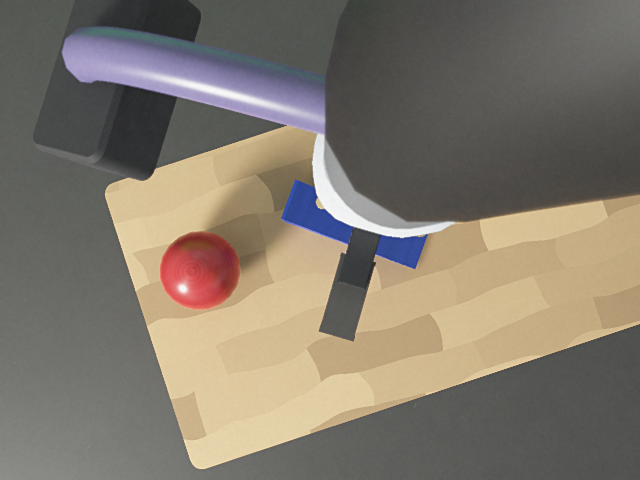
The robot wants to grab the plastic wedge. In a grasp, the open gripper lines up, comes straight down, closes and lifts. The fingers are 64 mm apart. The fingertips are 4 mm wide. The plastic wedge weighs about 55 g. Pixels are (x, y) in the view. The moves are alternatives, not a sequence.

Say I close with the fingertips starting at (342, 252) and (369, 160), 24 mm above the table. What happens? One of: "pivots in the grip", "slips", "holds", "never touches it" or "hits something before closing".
holds

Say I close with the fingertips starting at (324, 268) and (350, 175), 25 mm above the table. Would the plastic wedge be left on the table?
No.

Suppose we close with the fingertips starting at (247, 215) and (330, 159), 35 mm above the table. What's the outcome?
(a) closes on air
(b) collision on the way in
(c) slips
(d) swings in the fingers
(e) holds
c

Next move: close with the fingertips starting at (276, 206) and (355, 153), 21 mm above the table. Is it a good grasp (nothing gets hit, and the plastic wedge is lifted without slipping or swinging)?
No

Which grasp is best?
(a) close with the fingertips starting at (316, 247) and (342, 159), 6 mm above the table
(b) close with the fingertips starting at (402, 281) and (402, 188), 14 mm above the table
(a)

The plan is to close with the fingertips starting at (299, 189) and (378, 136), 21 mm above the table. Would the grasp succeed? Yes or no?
No

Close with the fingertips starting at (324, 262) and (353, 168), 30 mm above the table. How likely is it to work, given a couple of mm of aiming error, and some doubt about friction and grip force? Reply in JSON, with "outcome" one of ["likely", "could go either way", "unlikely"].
{"outcome": "could go either way"}

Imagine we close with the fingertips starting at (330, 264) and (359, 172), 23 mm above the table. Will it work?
Yes

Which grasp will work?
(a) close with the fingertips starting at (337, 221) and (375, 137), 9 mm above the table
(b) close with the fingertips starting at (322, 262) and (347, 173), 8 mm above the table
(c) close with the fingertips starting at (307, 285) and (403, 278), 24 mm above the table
(b)
